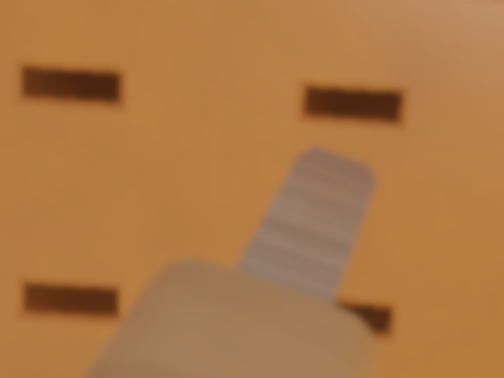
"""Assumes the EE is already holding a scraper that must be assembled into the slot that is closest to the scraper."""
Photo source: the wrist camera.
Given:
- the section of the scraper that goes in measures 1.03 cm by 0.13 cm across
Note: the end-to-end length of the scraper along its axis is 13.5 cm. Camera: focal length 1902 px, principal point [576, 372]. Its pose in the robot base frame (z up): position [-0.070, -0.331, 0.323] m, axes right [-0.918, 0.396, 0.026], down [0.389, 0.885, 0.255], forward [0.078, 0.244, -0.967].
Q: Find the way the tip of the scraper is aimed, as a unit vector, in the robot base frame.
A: [-0.05, -0.08, -1.00]
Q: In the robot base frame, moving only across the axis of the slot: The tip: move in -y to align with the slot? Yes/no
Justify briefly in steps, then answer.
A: Move right ≈ 0.4 mm, along [-0.92, 0.40, 0.00]
Move down in the image ≈ -5.5 mm, along [0.40, 0.92, 0.00]
y: 0.4 × 0.4 + -5.5 × 0.92 = -4.9 mm
Answer: Yes
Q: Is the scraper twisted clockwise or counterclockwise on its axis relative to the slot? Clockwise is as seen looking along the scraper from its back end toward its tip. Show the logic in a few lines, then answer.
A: Across its tip, its midline runs from [314, 148] to [370, 168]
Matched to the slot, that would run from [313, 156] to [371, 160]
So it's rolled about 17° clockwise
Answer: Clockwise
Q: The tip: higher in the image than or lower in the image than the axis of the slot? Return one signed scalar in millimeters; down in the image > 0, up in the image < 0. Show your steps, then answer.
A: Tip at [342, 158], slot at [352, 104]
Gap along the axis ≈ 11.1 mm
Pushed straight in, it lands at [350, 146]
Its miss has a component of 41.4 px down in the image
Scale that way ≈ 7.5 px/mm
Offset = 41.4 / 7.5 = 5.5 mm
Answer: 5.5
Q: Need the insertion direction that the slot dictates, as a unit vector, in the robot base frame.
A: [0.00, 0.00, -1.00]
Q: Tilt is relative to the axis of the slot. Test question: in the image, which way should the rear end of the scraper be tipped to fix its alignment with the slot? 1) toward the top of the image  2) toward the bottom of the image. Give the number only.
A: 1
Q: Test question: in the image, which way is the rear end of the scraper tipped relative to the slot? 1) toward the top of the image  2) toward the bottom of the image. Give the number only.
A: 2
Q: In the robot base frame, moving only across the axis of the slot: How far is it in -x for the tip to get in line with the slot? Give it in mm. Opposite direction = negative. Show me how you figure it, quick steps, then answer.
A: Move right ≈ 0.4 mm, along [-0.92, 0.40, 0.00]
Move down in the image ≈ -5.5 mm, along [0.40, 0.92, 0.00]
x: 0.4 × -0.92 + -5.5 × 0.4 = -2.6 mm
Answer: 2.6
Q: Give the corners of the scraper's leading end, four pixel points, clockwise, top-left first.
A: [315, 145], [371, 166], [369, 171], [313, 150]
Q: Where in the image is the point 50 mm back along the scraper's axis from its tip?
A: [290, 272]
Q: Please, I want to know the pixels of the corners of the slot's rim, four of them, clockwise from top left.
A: [303, 86], [402, 93], [400, 123], [302, 116]
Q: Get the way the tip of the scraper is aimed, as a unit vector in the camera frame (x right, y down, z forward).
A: [-0.01, -0.34, 0.94]
